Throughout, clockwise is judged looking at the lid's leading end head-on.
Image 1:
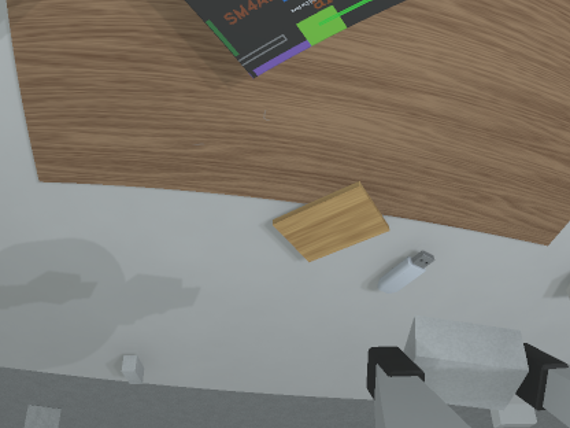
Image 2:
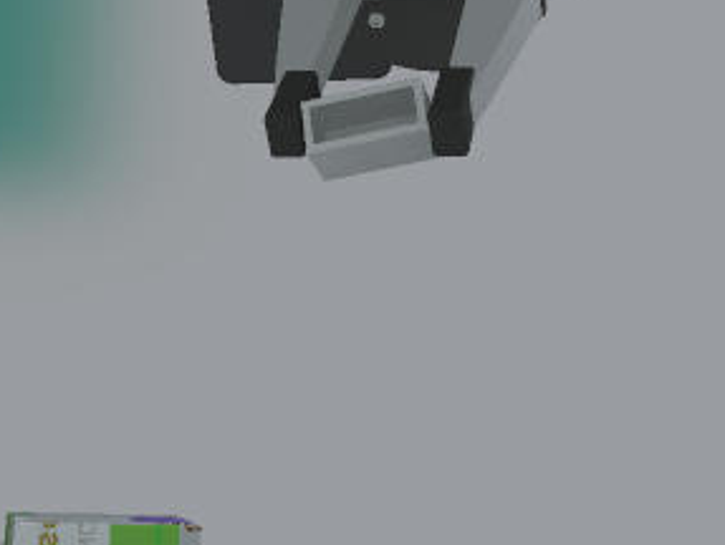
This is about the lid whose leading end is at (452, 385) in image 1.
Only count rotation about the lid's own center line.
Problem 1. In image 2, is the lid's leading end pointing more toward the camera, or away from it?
Toward

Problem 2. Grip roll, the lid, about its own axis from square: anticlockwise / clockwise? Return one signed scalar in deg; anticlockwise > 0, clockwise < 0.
12

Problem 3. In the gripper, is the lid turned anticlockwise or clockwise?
Anticlockwise
